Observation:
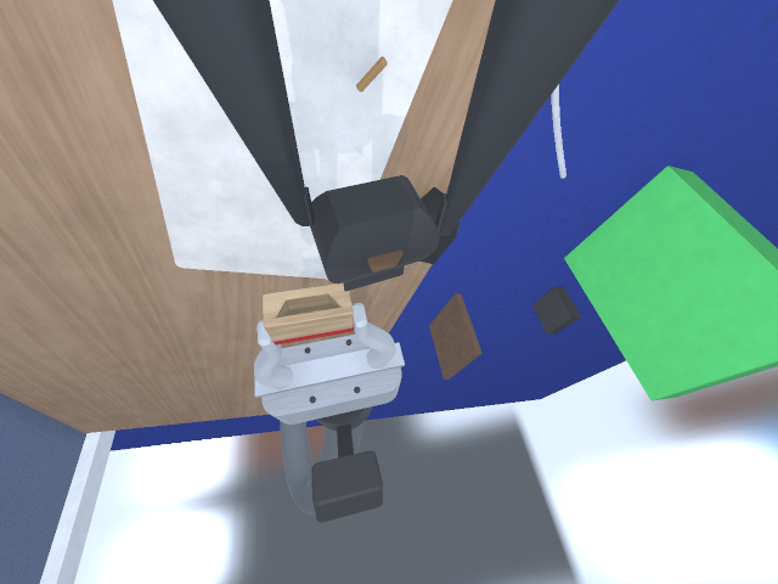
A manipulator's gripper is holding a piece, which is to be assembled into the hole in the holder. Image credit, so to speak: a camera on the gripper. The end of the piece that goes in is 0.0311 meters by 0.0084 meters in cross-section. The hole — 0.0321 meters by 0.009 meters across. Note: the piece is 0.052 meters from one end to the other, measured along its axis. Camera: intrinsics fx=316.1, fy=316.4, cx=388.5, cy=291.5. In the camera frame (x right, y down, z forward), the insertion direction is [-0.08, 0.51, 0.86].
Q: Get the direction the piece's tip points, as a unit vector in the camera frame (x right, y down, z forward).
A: [-0.06, 0.51, 0.86]

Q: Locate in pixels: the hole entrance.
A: (307,303)

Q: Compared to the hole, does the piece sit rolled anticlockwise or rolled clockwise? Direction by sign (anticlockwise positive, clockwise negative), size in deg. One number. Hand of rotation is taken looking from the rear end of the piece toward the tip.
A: 8.0

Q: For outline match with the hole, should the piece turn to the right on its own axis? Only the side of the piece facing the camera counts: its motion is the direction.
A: No

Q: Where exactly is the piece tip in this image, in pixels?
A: (371,277)

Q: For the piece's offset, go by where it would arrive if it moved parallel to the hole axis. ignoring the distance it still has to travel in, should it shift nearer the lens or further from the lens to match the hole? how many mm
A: nearer the lens, 6.7 mm

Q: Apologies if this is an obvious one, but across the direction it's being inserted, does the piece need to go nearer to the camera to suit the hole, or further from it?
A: nearer

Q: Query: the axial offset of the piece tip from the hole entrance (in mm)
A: 8.3 mm

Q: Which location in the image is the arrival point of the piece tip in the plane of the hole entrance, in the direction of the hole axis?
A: (371,285)

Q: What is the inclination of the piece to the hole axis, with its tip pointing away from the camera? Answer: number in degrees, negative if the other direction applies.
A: 0.1

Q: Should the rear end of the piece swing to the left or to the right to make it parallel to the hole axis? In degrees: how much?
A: Right, 1.2°

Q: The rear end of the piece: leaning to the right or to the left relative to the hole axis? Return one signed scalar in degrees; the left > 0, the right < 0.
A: 1.2

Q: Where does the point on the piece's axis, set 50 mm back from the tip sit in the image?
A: (373,203)
